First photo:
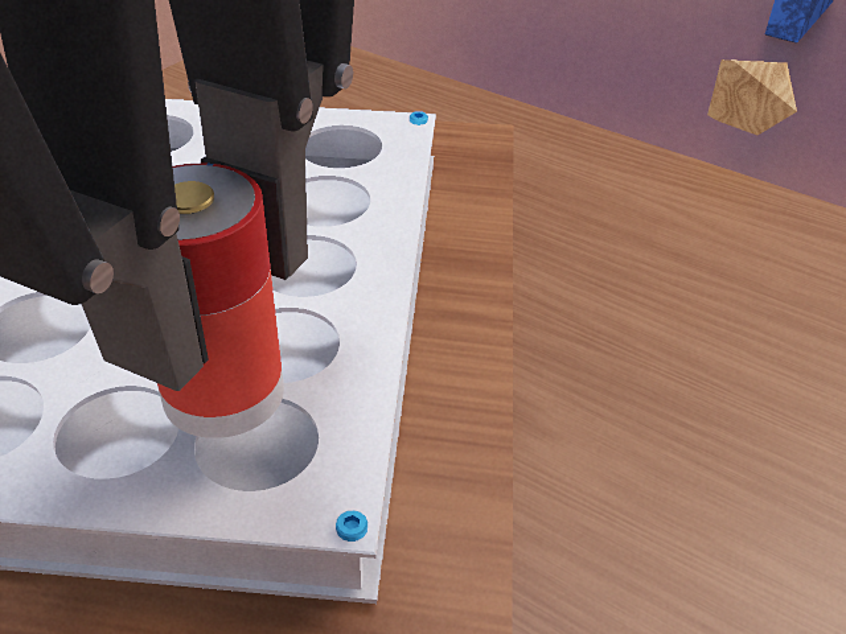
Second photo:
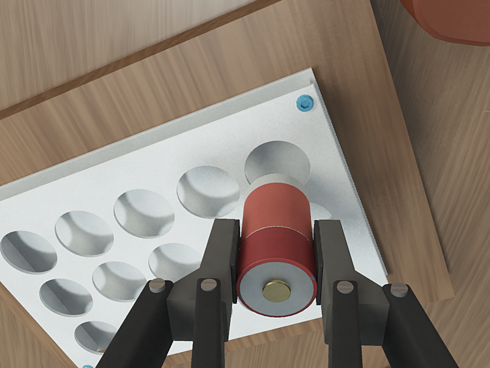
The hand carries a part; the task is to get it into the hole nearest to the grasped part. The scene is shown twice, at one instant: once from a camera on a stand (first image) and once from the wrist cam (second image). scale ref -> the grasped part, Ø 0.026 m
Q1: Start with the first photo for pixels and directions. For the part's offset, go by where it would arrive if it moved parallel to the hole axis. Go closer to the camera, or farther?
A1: Closer.

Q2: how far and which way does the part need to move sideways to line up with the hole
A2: 5.3 mm right

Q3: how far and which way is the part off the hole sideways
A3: 5.3 mm left
